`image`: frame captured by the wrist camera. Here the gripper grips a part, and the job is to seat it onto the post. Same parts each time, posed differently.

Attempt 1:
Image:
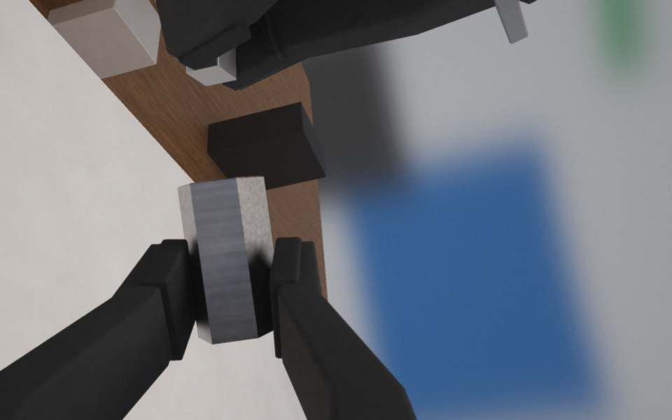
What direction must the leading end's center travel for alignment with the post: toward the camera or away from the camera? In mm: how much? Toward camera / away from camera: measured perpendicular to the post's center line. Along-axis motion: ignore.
Toward, 0.7 mm

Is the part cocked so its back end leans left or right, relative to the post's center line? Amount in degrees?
Right, 7°

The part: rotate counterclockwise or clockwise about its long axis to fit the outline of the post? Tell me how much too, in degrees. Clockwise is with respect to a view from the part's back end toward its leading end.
Counterclockwise, 20°

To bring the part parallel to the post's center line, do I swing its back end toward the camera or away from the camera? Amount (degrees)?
Toward, 10°

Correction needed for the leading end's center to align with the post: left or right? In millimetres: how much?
Left, 1.8 mm

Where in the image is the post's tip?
(211, 76)

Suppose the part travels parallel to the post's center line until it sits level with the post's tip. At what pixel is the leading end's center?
(218, 77)

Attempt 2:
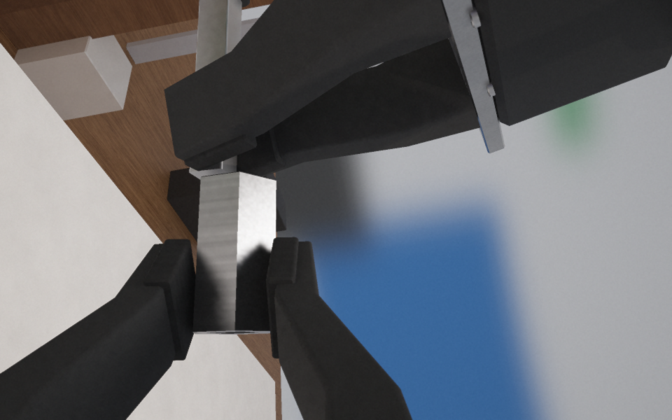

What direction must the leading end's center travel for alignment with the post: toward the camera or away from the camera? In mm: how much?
Away, 2.8 mm

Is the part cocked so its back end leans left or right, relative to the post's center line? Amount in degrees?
0°

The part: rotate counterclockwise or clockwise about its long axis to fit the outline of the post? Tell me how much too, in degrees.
Clockwise, 4°

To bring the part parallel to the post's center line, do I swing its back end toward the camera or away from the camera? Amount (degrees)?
0°

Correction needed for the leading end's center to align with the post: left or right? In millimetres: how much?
Left, 6.6 mm

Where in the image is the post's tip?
(213, 175)

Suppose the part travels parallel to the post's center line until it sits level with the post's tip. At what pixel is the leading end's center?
(238, 173)
